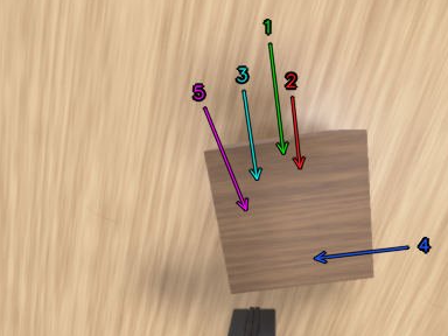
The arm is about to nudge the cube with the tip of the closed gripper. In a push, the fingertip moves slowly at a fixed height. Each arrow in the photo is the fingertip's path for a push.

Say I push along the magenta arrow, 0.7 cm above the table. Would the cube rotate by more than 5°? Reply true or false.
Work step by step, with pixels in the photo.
The push goes from (204, 108) to (245, 209).
In the photo, it goes mostly down.
The center of mass is at (289, 199). Projected to the push's height, it's at (287, 190).
The push's line passes left of the center of mass.
Pushing down, left of the center of mass, turns it counterclockwise.
Answer: true
